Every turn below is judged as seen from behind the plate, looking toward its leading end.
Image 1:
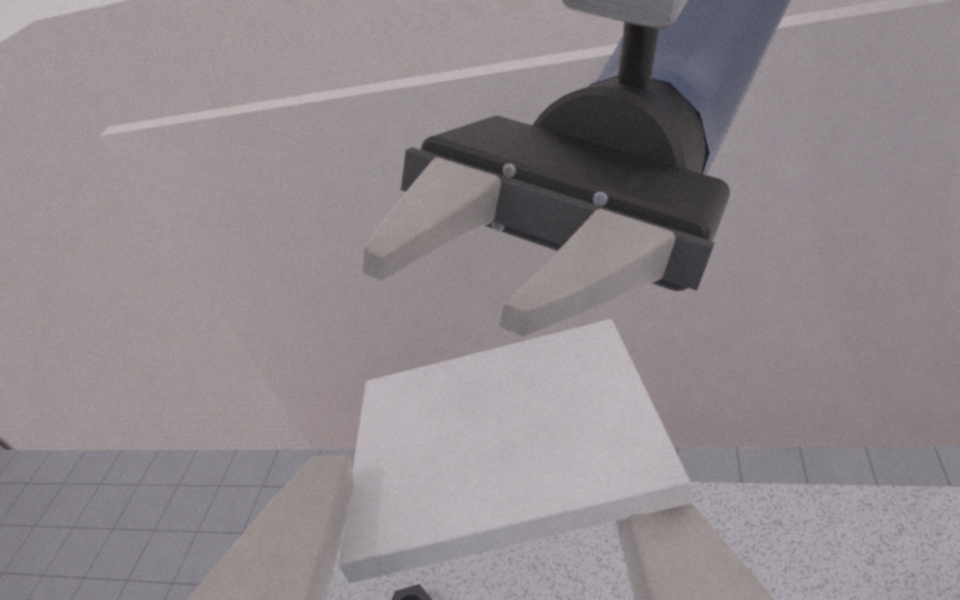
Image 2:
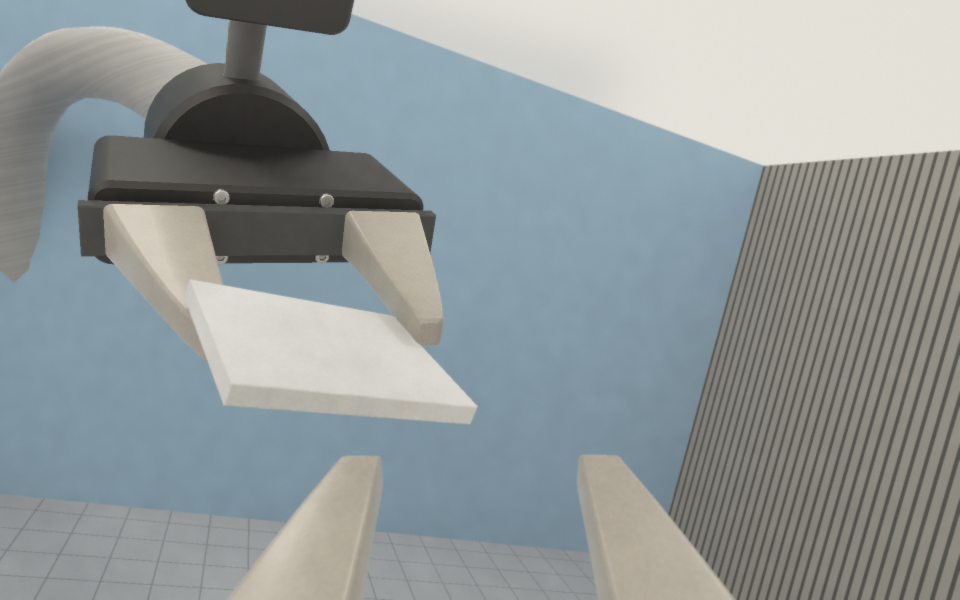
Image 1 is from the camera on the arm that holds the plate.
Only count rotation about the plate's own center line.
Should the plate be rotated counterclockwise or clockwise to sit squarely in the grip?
Clockwise
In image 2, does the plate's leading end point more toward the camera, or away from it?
Toward
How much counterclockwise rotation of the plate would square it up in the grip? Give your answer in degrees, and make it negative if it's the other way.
-14.4
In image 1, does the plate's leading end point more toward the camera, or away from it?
Away
